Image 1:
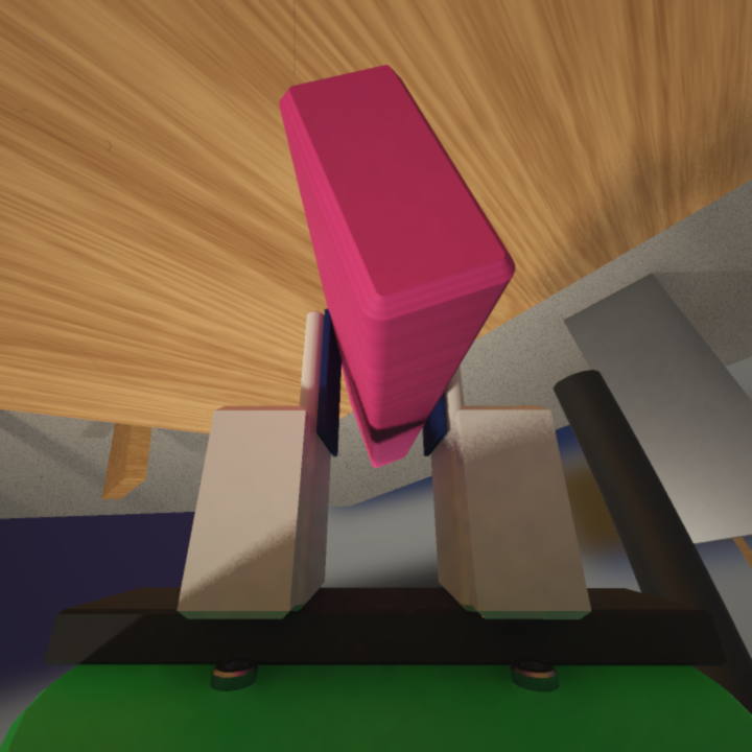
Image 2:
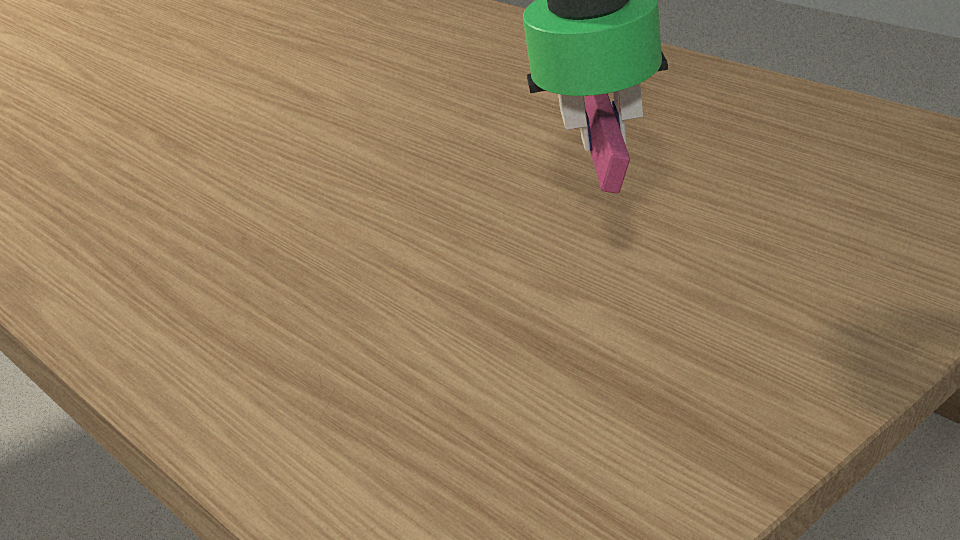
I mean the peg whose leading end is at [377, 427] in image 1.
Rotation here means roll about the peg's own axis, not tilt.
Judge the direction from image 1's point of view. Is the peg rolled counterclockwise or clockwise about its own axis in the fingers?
counterclockwise
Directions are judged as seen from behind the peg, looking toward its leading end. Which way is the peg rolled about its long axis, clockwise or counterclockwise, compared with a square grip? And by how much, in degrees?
counterclockwise, 20 deg
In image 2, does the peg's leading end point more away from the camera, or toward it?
toward
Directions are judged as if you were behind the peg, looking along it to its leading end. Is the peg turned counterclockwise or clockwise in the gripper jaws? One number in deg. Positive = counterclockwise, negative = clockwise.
20
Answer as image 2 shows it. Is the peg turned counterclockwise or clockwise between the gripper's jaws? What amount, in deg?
clockwise, 20 deg
